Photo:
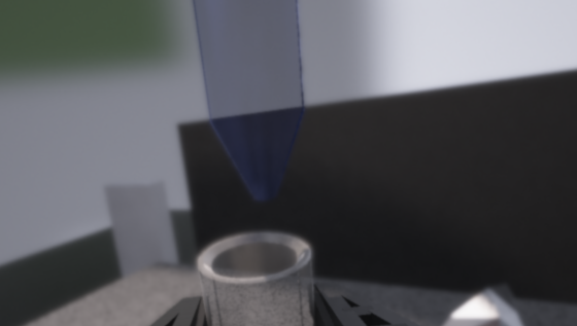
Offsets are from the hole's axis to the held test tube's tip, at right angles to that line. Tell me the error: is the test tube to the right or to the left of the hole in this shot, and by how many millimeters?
To the right, 4 millimeters
